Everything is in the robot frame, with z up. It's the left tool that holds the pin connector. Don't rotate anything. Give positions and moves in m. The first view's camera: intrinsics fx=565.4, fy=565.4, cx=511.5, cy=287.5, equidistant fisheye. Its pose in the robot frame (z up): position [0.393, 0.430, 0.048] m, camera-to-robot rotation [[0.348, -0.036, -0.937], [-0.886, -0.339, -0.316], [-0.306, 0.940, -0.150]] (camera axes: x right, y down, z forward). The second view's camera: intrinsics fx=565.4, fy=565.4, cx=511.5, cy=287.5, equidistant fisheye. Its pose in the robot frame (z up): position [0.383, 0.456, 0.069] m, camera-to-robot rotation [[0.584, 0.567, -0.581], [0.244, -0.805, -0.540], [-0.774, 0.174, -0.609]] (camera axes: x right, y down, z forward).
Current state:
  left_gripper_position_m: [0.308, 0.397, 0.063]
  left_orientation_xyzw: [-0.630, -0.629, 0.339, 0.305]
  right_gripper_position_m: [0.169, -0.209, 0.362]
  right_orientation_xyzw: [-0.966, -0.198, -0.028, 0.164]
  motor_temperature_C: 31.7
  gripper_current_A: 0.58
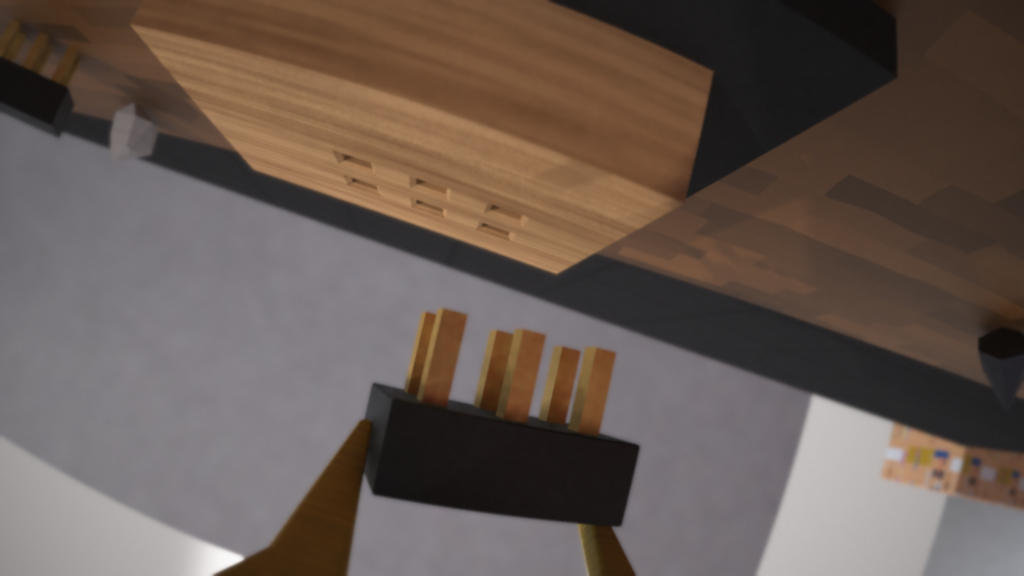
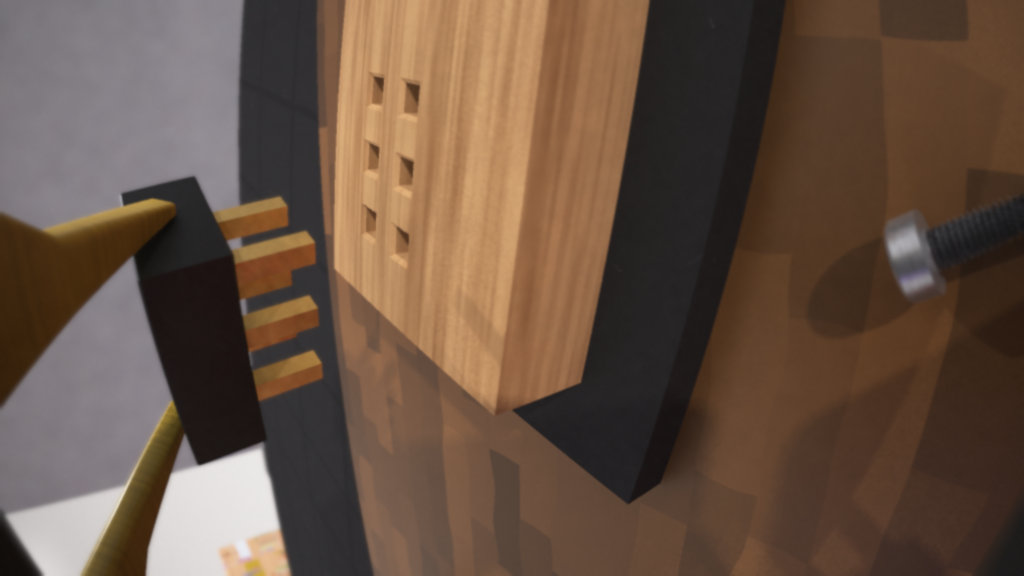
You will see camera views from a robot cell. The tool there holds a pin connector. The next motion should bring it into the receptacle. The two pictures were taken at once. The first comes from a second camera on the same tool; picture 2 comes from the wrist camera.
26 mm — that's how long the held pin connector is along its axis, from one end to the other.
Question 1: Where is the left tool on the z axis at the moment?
0.063 m

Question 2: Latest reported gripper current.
0.58 A

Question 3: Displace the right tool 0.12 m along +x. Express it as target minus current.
[0.120, 0.000, 0.000]

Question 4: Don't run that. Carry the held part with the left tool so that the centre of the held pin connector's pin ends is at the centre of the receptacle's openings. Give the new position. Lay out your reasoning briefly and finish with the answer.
Now at [0.308, 0.397, 0.063]
Move by [-0.004, 0.019, -0.015]
x: 0.308 - 0.004 = 0.304
y: 0.397 + 0.019 = 0.416
z: 0.063 - 0.015 = 0.048
Final answer: [0.304, 0.416, 0.048]
